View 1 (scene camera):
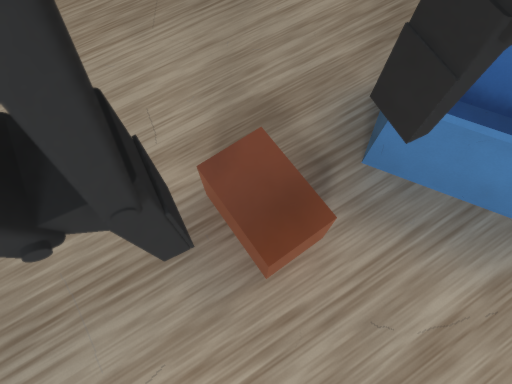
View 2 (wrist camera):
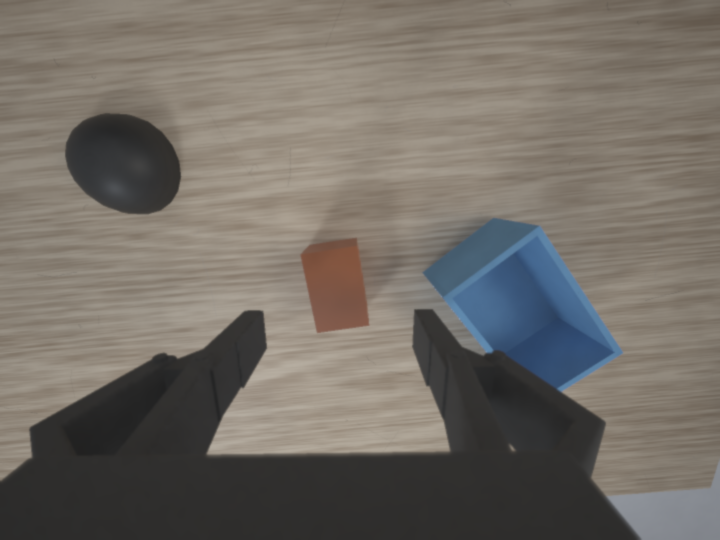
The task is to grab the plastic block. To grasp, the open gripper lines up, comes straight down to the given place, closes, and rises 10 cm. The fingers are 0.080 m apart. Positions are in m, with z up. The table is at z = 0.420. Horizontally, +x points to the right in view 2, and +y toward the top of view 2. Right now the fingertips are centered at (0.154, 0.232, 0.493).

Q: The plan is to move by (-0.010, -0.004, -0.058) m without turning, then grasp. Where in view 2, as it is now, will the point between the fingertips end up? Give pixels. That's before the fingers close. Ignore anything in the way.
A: (331, 297)

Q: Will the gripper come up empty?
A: No.

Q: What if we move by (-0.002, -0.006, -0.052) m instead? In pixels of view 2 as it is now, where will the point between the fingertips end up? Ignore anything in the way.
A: (341, 303)

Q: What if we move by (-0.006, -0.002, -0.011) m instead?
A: (330, 322)

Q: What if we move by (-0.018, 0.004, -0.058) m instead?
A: (319, 287)

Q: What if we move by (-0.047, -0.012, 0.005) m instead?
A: (251, 353)
